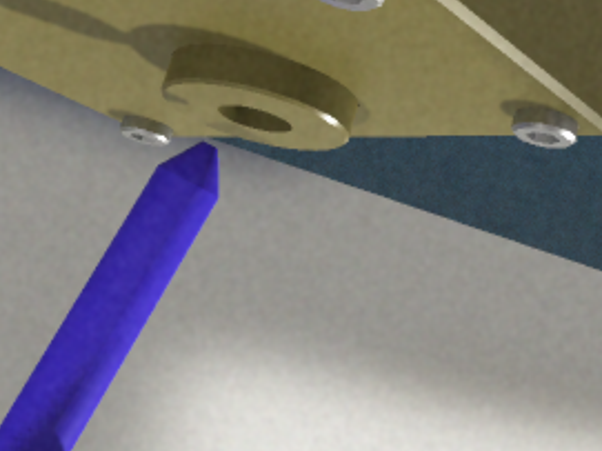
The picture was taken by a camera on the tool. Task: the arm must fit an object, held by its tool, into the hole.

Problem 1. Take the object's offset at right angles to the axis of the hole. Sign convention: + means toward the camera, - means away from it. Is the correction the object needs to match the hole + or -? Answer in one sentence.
The correction is +.
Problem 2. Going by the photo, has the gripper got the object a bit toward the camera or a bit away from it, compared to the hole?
A bit away from the camera, 3 mm.
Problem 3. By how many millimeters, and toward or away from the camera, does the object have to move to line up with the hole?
3 mm toward the camera.
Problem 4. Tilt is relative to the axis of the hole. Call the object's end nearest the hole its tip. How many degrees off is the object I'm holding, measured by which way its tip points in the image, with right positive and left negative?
13°
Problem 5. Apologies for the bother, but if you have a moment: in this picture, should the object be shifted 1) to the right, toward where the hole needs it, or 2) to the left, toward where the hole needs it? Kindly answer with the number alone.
1
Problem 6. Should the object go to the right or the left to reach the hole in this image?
The right
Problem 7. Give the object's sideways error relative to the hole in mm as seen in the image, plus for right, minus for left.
-4 mm
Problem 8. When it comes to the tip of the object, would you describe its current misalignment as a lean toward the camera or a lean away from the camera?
Toward
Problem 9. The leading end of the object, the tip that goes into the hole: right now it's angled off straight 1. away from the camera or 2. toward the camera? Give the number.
2
